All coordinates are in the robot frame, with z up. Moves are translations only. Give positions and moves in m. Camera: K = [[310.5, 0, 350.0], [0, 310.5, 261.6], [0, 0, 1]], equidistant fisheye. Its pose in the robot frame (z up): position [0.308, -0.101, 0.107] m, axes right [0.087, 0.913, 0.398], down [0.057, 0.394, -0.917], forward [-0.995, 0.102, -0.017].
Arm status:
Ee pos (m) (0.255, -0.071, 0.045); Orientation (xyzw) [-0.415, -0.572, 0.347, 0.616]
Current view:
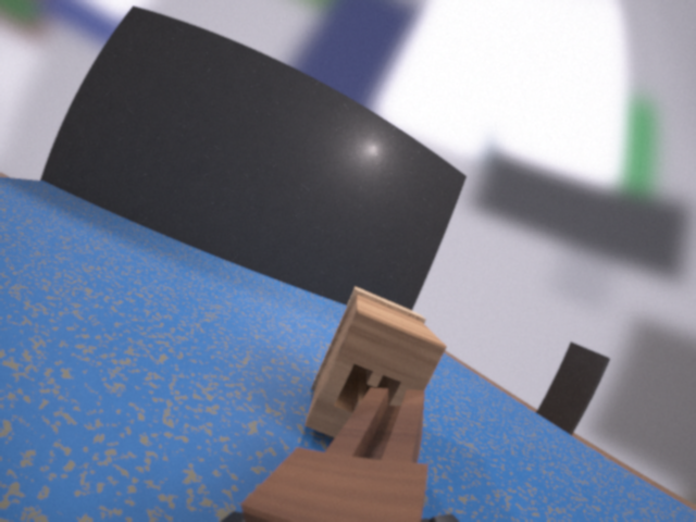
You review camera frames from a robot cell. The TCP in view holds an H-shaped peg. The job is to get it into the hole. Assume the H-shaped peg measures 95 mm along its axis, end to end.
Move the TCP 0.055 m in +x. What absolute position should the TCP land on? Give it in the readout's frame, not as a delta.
(0.310, -0.071, 0.045)

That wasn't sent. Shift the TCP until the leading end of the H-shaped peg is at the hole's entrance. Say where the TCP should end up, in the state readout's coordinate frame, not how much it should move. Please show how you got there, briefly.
Now at (0.255, -0.071, 0.045)
Move by (-0.026, -0.008, -0.007)
x: 0.255 - 0.026 = 0.229
y: -0.071 - 0.008 = -0.079
z: 0.045 - 0.007 = 0.038
Final answer: (0.229, -0.079, 0.038)
